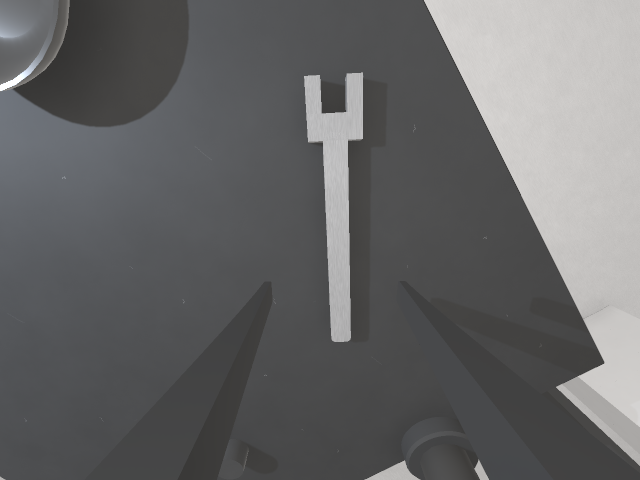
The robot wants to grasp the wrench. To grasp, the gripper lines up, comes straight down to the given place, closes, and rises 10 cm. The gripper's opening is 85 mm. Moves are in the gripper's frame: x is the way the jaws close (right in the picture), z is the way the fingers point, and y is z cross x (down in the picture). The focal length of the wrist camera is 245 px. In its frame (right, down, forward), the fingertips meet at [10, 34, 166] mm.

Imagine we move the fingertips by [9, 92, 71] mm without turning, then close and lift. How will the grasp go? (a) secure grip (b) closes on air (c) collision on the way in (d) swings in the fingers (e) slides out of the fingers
d

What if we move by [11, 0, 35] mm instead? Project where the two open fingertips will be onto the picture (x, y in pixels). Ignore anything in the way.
[293, 269] and [397, 269]

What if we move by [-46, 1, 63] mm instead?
[235, 258] and [326, 258]

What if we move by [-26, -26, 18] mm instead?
[238, 246] and [356, 245]

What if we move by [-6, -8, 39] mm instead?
[272, 259] and [375, 258]

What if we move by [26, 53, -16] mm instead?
[311, 371] and [435, 370]

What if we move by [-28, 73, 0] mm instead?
[240, 376] and [351, 375]

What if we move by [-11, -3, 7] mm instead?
[257, 282] and [379, 281]

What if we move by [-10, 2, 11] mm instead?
[261, 286] and [378, 285]
